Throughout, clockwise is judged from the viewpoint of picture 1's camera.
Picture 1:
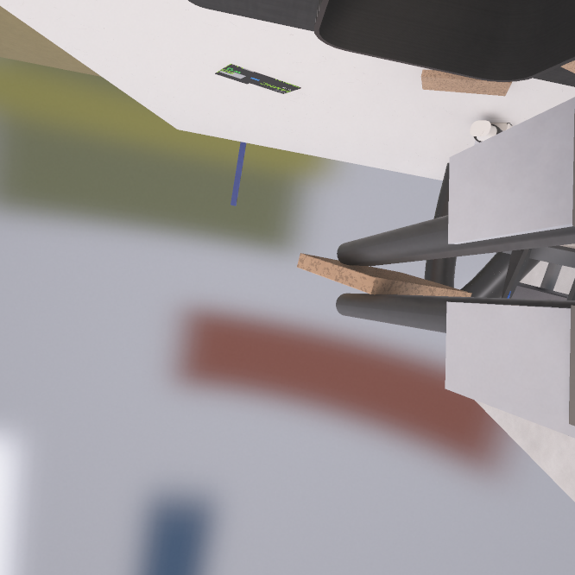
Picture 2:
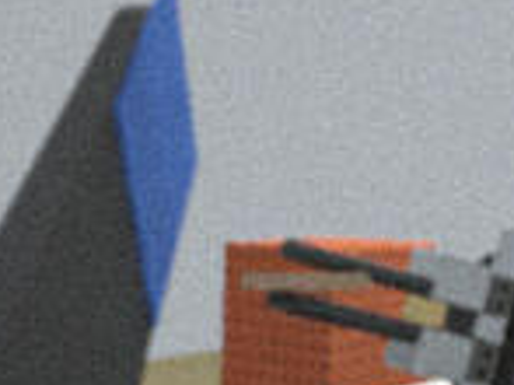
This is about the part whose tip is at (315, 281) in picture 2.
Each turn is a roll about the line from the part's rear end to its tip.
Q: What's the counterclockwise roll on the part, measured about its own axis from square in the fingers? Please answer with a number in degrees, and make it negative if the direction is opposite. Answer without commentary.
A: -16

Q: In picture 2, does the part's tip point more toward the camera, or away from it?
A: Toward
